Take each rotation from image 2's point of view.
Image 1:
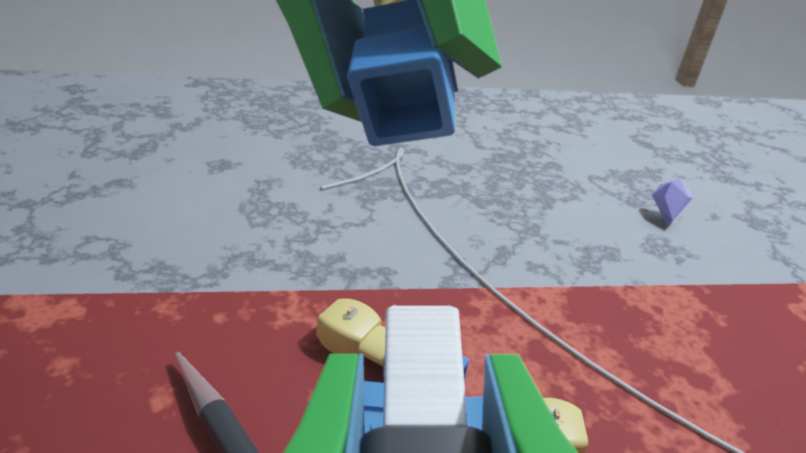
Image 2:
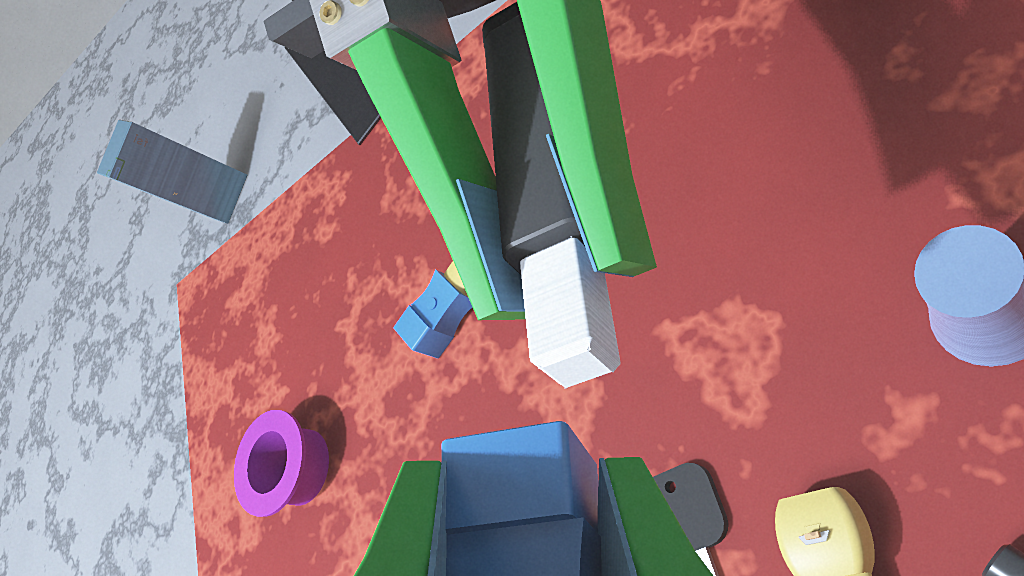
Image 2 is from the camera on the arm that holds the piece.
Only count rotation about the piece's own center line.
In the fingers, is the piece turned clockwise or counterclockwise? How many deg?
20 degrees counterclockwise

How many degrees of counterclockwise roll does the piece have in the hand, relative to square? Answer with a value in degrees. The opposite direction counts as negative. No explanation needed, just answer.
20
